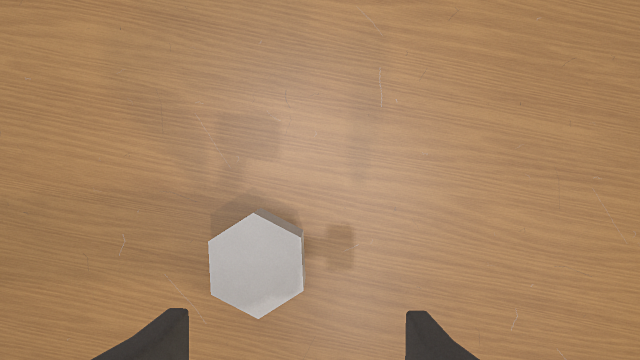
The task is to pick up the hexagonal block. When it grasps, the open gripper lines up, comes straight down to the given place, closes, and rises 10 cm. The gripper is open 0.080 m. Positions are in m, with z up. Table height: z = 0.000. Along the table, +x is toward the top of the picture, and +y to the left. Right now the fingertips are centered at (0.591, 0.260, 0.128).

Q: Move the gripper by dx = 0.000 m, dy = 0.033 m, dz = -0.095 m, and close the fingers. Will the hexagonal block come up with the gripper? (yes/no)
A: no

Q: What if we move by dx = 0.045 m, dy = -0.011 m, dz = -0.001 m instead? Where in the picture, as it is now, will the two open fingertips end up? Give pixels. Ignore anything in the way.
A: (218, 217) and (436, 219)

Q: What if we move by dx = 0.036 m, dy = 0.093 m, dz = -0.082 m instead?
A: (76, 214) and (214, 215)

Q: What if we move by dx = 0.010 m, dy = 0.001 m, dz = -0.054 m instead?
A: (224, 273) and (381, 274)

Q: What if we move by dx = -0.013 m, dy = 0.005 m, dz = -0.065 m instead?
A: (220, 309) and (369, 311)
